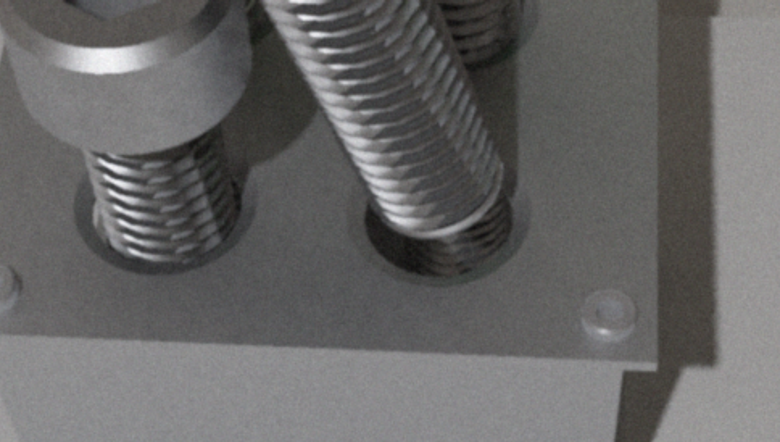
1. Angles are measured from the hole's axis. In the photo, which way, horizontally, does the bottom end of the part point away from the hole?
Right
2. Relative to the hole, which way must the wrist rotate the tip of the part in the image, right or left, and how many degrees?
Left, 14 degrees
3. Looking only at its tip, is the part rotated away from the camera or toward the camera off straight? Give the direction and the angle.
Away from the camera, 4°
